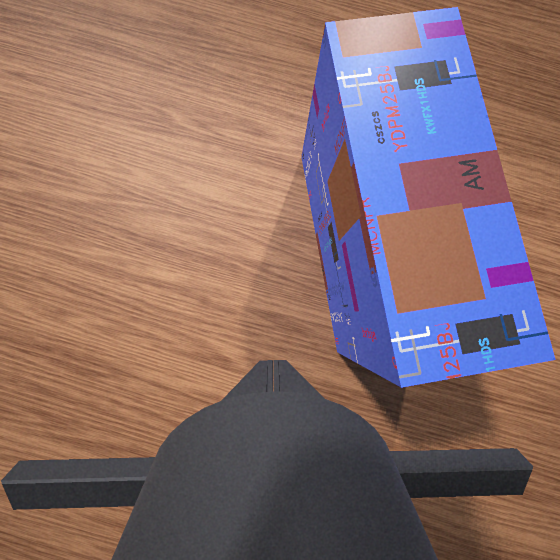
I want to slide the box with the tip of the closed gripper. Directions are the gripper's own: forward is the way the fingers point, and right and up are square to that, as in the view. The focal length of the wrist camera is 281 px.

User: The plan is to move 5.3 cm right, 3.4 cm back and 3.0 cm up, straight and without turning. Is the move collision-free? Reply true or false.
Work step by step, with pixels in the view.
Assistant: Path of the gripper's tip: [273, 363] to [467, 343]
Height above the table: 5.0 cm to 9.4 cm
After 3.4 cm, a finger hits the box at [401, 387].
Answer: false

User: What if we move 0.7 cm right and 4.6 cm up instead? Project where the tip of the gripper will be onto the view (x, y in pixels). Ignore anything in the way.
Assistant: [292, 257]
